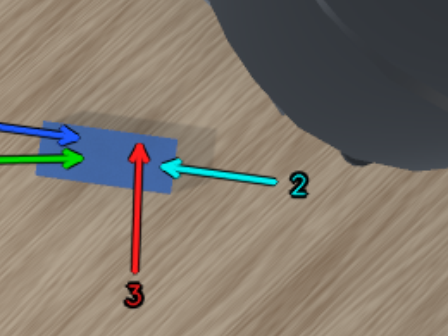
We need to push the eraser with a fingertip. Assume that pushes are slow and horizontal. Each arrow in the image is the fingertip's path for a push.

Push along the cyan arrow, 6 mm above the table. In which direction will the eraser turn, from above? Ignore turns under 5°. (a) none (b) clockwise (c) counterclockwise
a
